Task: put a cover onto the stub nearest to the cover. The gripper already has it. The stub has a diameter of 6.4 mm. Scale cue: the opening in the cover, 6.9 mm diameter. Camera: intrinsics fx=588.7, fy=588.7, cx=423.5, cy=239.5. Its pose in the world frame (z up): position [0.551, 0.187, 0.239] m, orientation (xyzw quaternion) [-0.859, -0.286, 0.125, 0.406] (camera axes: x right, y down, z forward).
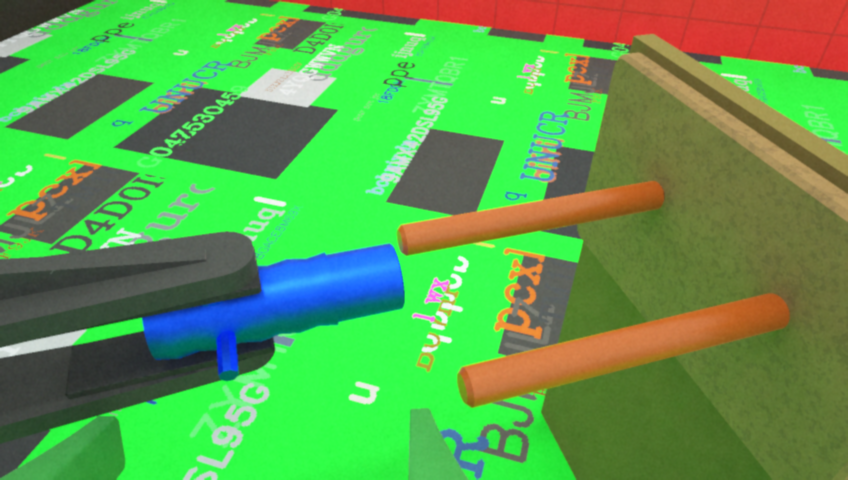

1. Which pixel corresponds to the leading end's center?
x=396, y=275
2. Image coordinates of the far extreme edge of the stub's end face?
x=397, y=242
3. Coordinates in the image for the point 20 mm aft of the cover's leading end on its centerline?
x=297, y=295
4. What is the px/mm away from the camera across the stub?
1.0
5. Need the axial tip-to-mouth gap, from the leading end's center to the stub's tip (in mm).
1
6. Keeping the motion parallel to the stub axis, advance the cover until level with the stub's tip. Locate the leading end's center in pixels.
x=402, y=274
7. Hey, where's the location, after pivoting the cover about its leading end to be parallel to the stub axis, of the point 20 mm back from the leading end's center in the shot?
x=297, y=295
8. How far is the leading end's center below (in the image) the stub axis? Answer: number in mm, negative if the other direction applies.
7
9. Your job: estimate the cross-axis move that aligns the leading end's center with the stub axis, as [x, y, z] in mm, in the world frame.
[-1.4, 1.0, 7.5]
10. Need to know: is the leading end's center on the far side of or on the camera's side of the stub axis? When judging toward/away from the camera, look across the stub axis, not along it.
Far side
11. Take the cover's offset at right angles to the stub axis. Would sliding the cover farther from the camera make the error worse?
Yes
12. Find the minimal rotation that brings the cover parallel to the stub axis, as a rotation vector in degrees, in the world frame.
[0, 0, 0]
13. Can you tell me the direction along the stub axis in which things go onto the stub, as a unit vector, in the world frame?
[0.60, 0.80, 0.00]
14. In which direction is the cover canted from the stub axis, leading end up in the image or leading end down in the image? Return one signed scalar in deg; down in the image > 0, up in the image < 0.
0
